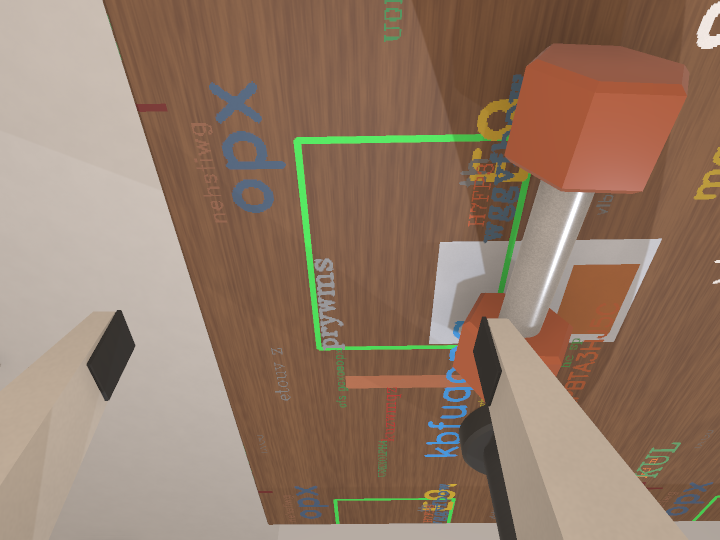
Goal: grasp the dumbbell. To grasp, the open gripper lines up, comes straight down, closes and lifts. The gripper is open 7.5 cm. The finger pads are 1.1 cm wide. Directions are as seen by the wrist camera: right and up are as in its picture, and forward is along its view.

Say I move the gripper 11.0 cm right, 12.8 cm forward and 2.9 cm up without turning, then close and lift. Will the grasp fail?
Yes

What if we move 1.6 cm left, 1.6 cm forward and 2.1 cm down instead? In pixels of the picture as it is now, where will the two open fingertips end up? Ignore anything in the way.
(95, 406) and (398, 410)

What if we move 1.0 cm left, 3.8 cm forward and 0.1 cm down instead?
(158, 314) and (411, 318)

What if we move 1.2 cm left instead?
(73, 327) and (421, 334)

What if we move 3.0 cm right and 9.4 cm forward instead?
(312, 300) and (493, 303)
